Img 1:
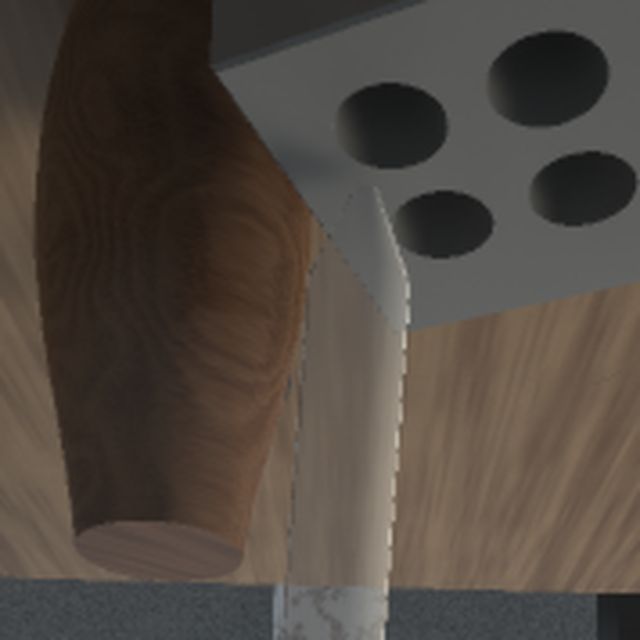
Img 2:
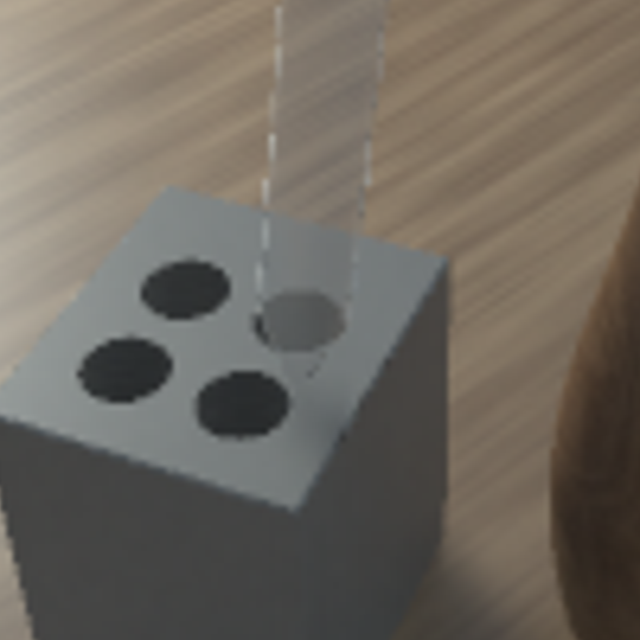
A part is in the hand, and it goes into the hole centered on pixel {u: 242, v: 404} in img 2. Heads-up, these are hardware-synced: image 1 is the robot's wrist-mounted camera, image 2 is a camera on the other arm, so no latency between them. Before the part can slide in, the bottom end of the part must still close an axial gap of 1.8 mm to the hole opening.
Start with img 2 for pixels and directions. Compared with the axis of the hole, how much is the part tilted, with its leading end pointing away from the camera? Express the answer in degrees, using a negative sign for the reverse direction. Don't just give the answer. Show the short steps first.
If it were straight, the part would be seen about 46° from end-on
It's seen about 48° from end-on
Its back end leans 48 - 46 = 2° farther from the camera, so its leading end points closer to the camera
=> -2
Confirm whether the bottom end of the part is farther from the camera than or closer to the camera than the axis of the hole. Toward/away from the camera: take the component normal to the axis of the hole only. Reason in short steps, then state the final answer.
Img 2: leading end at [298, 375], hole at [242, 404]
Img 1: leading end at [365, 192], hole at [390, 128]
Let g be the gap along the axis, d the offset away from img 2's camera, and s the offset to the right in img 2
s ≈ 6.7 mm
In img 2 it looks 2.8 mm out along the axis: 0.71 g + 0.71 d - 0.02 s = 2.8
In img 1 it looks -2.5 mm across the axis (right is positive): 0.78 d - 0.62 s = -2.5
Solving: g = 2.0 mm, d = 2.1 mm
=> Farther
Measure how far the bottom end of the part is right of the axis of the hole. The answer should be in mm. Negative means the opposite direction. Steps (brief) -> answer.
Leading end at [298, 375], hole at [242, 404]
Gap along the axis ≈ 1.8 mm
Pushed straight in, it lands at [298, 386]
Its miss has a component of 58.0 px right
Scale that way ≈ 8.61 px/mm
Offset = 58.0 / 8.61 = 6.7 mm
=> 6.7
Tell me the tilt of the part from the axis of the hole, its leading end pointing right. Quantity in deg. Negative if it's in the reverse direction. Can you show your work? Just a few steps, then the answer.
Leading end at [298, 375]
30 mm back along its center line: [318, 163]
If it were straight, that would be at [284, 169]
The difference has a component of 34.5 px right
At about 9.56 px/mm, that's 34.5 / 9.56 = 3.6 mm
Its back end leans asin(3.6 / 30) = 7° that way, so its leading end points left
=> -7
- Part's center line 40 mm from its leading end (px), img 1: [337, 576]
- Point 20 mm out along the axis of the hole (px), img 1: [386, 319]
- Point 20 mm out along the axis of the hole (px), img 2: [229, 274]
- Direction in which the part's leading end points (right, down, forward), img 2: [-0.08, 0.77, 0.64]
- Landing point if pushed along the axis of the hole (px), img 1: [366, 176]
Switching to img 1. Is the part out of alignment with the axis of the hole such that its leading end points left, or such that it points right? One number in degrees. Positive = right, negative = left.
3
